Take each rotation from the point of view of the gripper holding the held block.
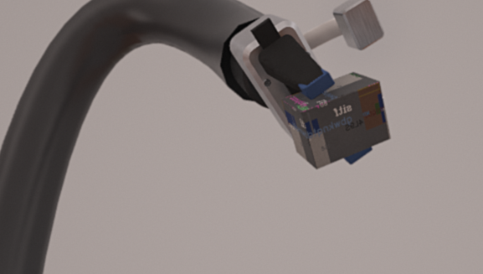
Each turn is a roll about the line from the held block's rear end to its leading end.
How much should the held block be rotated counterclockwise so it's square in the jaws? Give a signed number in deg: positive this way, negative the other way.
-16

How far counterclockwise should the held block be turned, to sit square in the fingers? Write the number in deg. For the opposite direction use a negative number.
-16
